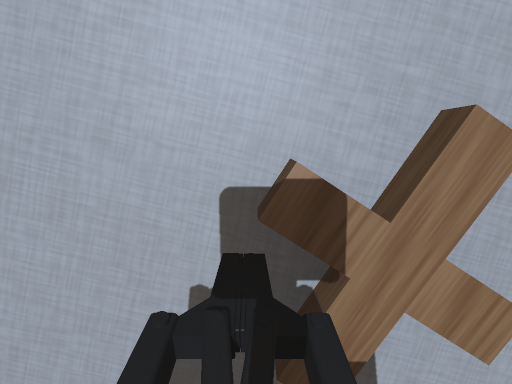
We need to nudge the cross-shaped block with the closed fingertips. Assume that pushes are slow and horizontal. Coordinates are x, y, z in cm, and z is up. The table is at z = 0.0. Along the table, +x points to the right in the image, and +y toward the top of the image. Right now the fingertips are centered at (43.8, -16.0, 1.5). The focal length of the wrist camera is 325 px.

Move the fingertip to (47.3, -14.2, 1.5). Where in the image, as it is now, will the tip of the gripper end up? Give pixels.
(341, 216)

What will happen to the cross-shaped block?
It slides, and turns clockwise by about 20° (seen from above).

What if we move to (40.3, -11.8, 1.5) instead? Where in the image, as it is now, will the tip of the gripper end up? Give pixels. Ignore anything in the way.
(142, 147)
